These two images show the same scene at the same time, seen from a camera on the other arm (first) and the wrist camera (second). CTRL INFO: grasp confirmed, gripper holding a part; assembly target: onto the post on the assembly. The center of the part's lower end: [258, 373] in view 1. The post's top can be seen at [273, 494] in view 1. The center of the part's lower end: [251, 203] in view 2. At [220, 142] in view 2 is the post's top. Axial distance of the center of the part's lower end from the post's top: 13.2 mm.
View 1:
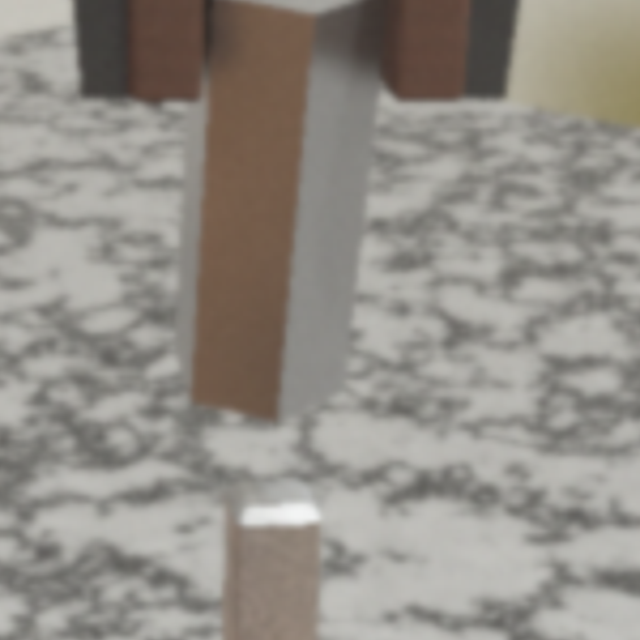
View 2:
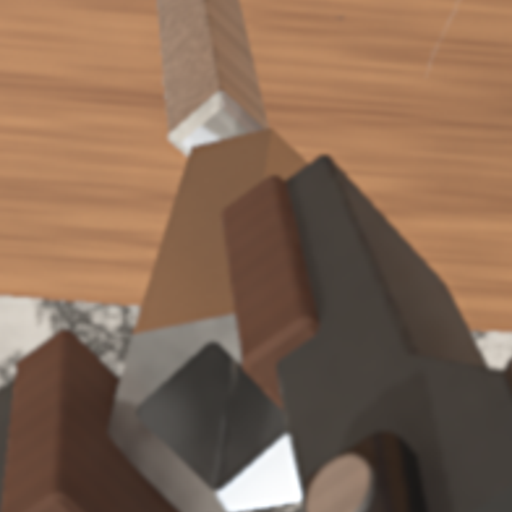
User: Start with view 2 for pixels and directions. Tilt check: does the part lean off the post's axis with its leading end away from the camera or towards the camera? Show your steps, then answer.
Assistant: If it were straight, the part would be seen about 33° from end-on
It's seen about 23° from end-on
Its rear end leans 33 - 23 = 10° towards the camera, so its leading end points away from the camera
=> away
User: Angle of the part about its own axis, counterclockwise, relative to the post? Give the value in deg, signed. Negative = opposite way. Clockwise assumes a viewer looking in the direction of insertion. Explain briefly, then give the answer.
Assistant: Across its leading end, its midline runs from [195, 148] to [308, 258]
Matched to the post, that would run from [197, 146] to [305, 261]
So it's rolled about 3° counterclockwise
=> 3
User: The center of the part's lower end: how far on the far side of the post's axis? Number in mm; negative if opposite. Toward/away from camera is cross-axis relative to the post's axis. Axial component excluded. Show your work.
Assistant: View 2: leading end at [251, 203], post at [220, 142]
View 1: leading end at [258, 373], post at [273, 494]
Let g be the gap along the axis, d the offset away from view 2's camera, and s the offset to the right in view 2
s ≈ 2.4 mm
In view 2 it looks 7.2 mm out along the axis: 0.5 g + 0.86 d - 0.01 s = 7.2
In view 1 it looks 12.8 mm out along the axis: 0.92 g + 0.37 d + 0.16 s = 12.8
Solving: g = 13.2 mm, d = 0.7 mm
=> 0.7
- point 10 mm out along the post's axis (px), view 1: [275, 407]
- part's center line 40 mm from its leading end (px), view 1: [287, 15]
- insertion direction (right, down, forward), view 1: [-0.02, 0.90, 0.44]
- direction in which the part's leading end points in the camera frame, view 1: [-0.07, 0.77, 0.64]
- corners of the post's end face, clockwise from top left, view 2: [175, 142], [221, 102], [265, 142], [219, 182]
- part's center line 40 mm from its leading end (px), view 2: [220, 388]
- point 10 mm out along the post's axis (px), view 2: [227, 186]
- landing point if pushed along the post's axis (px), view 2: [240, 144]
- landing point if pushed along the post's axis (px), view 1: [256, 487]
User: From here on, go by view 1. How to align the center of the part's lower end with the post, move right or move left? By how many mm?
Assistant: right, 1.9 mm
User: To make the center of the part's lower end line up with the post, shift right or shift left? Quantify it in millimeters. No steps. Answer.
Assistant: right, 1.9 mm
